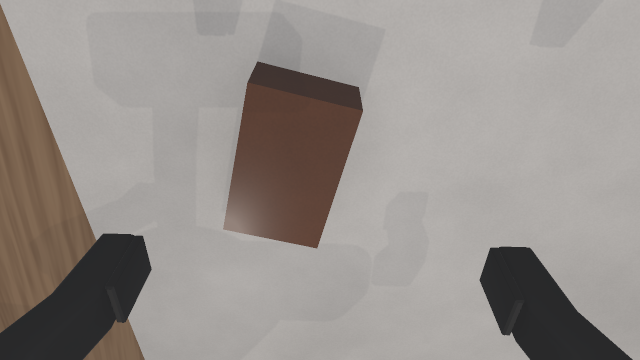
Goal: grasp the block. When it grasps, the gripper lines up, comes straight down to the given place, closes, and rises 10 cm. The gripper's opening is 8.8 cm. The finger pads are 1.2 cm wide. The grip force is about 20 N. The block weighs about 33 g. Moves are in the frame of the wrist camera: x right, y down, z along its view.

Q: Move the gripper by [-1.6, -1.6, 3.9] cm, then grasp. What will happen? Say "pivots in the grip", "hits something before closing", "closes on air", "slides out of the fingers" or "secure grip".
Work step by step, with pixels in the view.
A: Open fingertips: [147, 188] and [395, 197]
Their height above the table: 1.1 cm
Way in: clear.
The fingers overlap it by 0.9 cm from their tips.
Width at the pads: 3.7 cm
Once gripped, the pads press on it about 15° from head-on.
Weight: about 33 g
Center of mass: [289, 160], 1.3 cm horizontally from the middle of where it's gripped
The pads can hold that.
Answer: secure grip
